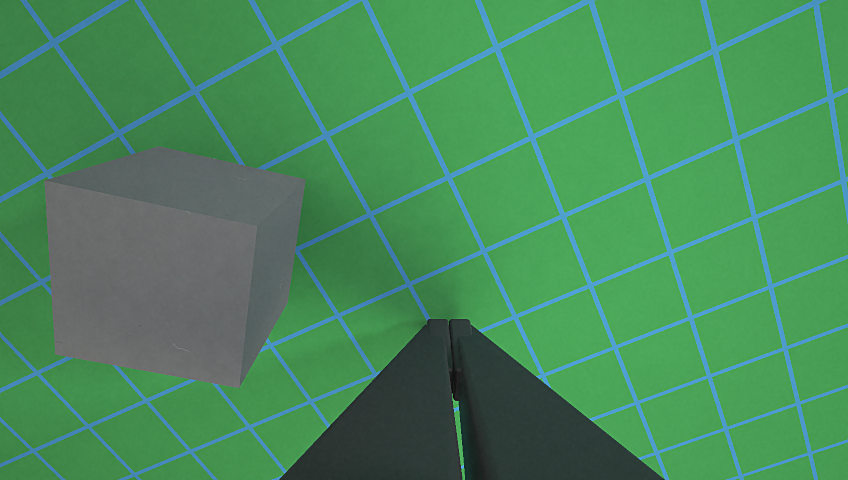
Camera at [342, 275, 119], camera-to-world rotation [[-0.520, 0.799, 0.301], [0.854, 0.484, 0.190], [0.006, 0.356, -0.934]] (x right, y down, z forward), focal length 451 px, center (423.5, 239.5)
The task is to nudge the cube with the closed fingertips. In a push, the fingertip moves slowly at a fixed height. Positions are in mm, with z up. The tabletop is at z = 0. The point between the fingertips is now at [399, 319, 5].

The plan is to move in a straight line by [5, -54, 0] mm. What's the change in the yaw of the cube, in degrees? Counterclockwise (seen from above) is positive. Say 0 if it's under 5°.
0

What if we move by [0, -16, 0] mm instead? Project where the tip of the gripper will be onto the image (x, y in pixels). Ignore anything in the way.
[400, 307]

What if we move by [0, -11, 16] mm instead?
[414, 346]

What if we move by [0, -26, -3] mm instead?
[370, 286]
